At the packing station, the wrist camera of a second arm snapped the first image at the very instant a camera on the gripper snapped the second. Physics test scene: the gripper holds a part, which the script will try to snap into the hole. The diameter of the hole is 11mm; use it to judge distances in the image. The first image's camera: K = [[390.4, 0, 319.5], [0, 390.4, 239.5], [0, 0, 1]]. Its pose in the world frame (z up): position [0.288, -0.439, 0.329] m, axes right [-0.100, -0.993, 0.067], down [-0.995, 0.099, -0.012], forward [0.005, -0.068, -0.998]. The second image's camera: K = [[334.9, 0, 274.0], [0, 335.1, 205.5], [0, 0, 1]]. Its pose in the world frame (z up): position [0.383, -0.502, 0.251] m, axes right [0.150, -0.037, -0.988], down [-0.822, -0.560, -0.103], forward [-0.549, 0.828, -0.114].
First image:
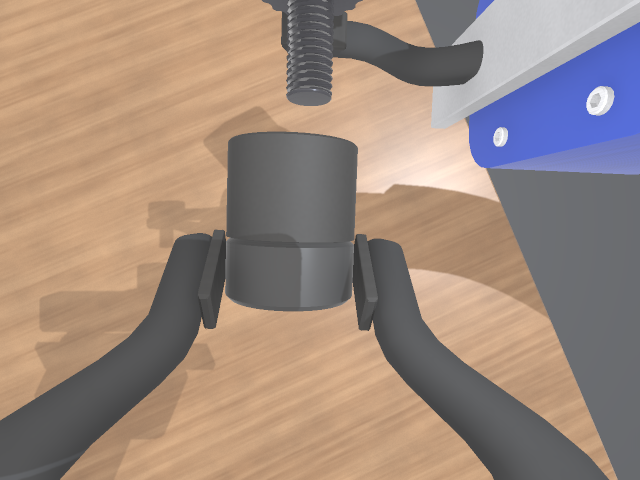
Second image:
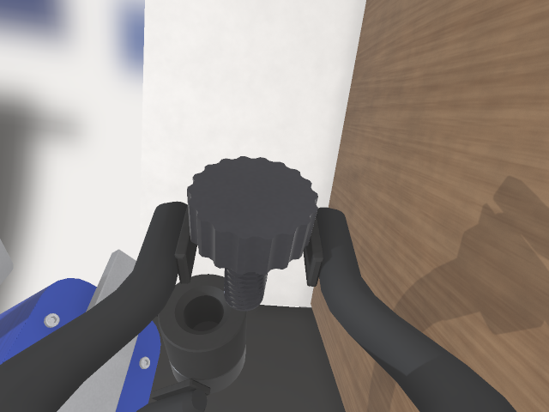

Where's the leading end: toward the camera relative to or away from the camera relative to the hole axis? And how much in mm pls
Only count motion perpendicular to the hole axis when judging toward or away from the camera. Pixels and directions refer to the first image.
Away, 11 mm
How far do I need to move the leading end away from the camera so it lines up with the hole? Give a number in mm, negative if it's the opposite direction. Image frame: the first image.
-11
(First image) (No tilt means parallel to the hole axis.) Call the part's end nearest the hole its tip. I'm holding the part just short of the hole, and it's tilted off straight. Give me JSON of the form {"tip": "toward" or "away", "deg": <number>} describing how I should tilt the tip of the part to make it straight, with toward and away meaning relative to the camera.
{"tip": "away", "deg": 3}
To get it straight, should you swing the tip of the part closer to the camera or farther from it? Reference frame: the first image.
farther
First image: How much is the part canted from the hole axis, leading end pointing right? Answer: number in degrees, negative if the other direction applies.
1
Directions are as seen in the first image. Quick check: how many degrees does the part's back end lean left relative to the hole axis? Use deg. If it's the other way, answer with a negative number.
1
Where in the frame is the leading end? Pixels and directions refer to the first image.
x=309, y=99
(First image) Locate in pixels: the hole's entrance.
x=293, y=144
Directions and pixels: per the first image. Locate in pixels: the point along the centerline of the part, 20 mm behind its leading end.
x=310, y=3
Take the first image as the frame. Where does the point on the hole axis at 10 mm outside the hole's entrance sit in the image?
x=295, y=89
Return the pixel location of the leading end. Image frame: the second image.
x=243, y=294
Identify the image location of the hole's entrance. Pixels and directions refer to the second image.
x=203, y=308
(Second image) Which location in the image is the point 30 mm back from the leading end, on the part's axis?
x=253, y=200
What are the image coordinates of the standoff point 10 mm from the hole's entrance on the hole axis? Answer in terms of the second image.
x=200, y=286
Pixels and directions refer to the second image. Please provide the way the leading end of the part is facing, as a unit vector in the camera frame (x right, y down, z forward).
[-0.12, 0.75, 0.65]
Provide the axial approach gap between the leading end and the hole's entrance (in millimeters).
12 mm
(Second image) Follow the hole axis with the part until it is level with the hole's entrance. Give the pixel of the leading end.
x=243, y=319
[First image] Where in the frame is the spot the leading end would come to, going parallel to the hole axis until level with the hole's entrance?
x=307, y=154
